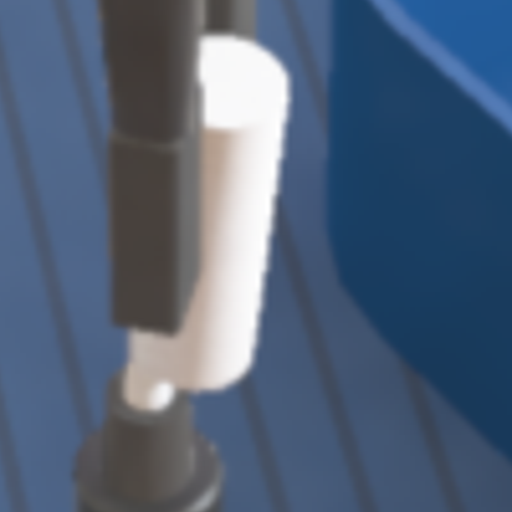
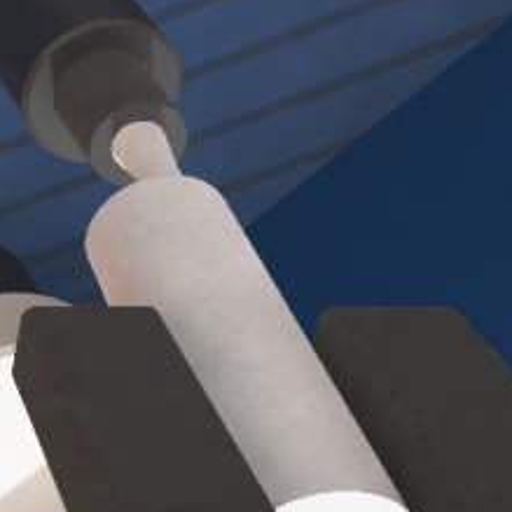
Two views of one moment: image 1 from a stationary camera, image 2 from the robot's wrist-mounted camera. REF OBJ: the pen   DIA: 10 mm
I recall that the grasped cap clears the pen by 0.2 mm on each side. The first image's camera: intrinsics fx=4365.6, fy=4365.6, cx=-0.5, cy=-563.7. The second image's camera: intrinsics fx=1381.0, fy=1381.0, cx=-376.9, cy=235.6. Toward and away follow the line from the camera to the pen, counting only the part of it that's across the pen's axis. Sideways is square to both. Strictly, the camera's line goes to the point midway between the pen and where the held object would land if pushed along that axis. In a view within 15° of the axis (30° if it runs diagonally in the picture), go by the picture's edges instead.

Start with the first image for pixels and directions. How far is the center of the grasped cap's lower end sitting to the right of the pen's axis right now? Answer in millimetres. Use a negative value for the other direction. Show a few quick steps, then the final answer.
Leading end at [190, 346], pen at [147, 342]
Gap along the axis ≈ 0.7 mm
Pushed straight on, it lands at [190, 351]
Its miss has a component of 43.3 px right
Scale that way ≈ 9.5 px/mm
Offset = 43.3 / 9.5 = 4.6 mm
Final answer: 4.6
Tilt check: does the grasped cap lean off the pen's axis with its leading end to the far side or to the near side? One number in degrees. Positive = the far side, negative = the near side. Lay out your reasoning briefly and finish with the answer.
If it were straight, the grasped cap would be seen about 45° from end-on
It's seen about 43° from end-on
Its back end leans 45 - 43 = 2° to the near side, so its leading end points to the far side
Final answer: 2
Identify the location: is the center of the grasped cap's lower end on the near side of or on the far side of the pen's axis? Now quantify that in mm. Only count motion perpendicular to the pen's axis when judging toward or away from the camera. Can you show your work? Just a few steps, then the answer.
The first image: leading end at [190, 346], pen at [147, 342]
The second image: leading end at [156, 231], pen at [164, 182]
Let g be the gap along the axis, d the offset away from the first image's camera, and s the offset to the right in the first image
s ≈ 4.6 mm
In the first image it looks -0.4 mm out along the axis: 0.7 g + 0.71 d = -0.4
In the second image it looks -3.0 mm across the axis (right is positive): 0.9 d - 0.43 s = -3.0
Solving: g = 0.6 mm, d = -1.1 mm
Final answer: 1.1 mm to the near side
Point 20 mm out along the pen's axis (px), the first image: [147, 202]
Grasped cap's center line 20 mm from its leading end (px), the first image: [207, 211]
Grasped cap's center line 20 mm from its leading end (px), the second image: [230, 378]
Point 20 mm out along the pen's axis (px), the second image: [251, 306]
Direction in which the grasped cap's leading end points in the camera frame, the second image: [0.02, -0.59, 0.81]
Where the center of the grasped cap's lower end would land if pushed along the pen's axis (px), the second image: [153, 227]
